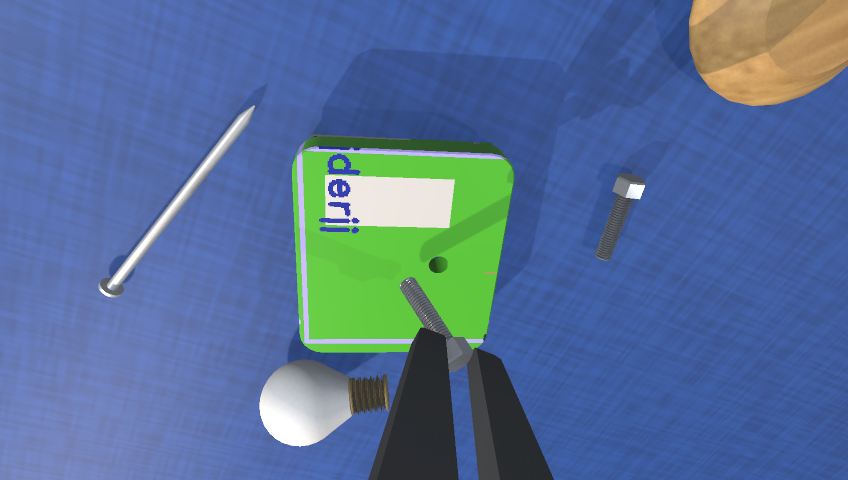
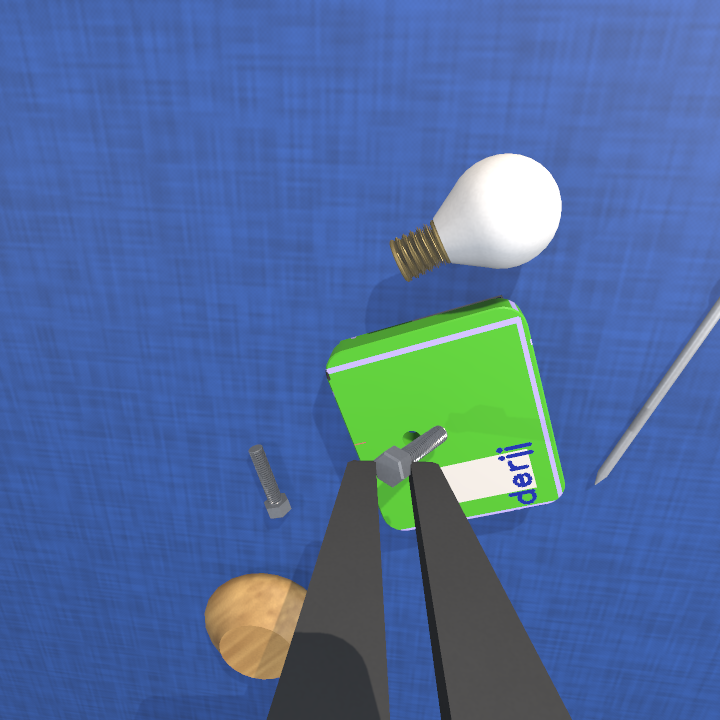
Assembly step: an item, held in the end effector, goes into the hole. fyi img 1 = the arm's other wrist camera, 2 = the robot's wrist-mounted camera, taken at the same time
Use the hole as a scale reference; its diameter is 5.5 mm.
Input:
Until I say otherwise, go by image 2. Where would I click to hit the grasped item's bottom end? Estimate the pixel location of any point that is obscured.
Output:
[439, 433]
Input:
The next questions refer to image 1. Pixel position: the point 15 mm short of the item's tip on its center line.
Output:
[434, 326]
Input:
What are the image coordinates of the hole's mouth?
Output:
[438, 264]
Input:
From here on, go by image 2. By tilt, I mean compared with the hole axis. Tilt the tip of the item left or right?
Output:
Left
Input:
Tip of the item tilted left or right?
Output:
Right
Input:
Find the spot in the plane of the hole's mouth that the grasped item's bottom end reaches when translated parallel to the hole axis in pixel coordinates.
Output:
[439, 424]
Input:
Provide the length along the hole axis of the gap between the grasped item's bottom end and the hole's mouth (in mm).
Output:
5.1
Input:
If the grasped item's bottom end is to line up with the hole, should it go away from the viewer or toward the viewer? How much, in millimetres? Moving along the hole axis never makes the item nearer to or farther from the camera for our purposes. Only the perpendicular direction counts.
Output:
5.0 mm away
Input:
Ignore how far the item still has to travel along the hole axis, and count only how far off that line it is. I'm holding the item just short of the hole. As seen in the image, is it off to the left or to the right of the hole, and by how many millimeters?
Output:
To the right, 7.8 mm
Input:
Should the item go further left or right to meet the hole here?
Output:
left
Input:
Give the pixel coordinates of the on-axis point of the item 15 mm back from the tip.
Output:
[412, 453]
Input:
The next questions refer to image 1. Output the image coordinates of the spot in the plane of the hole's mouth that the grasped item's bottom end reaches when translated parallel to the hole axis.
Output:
[405, 272]
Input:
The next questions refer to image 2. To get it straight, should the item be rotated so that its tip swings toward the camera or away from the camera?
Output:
Toward the camera
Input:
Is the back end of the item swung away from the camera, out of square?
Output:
No
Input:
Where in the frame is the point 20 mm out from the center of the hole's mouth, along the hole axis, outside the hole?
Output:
[410, 481]
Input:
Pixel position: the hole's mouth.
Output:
[412, 438]
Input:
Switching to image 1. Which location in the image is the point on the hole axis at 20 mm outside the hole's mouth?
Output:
[448, 308]
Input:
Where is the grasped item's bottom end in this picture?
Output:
[407, 283]
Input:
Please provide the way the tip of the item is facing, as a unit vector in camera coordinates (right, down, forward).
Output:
[-0.48, -0.67, 0.56]
